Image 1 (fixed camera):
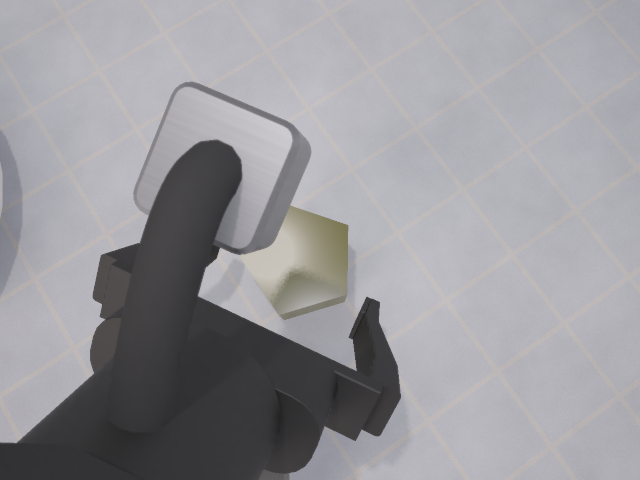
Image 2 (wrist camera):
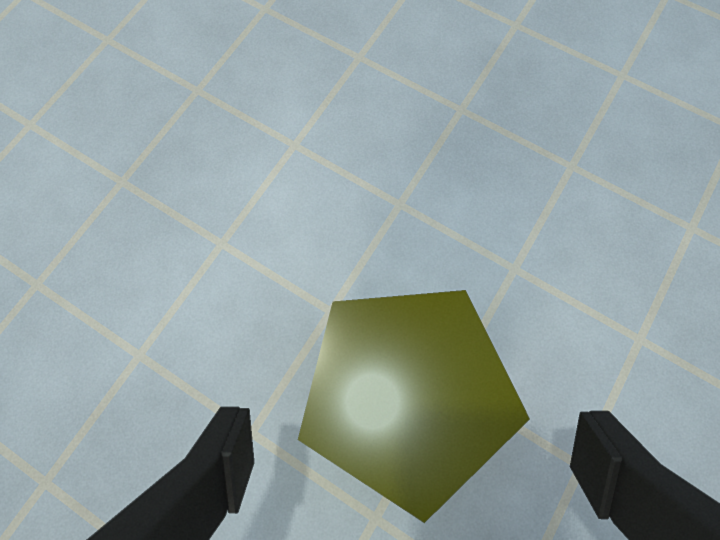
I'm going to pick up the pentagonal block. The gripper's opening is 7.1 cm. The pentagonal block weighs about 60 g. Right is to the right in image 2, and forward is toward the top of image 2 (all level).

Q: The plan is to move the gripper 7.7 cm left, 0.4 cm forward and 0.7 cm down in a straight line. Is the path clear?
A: No.
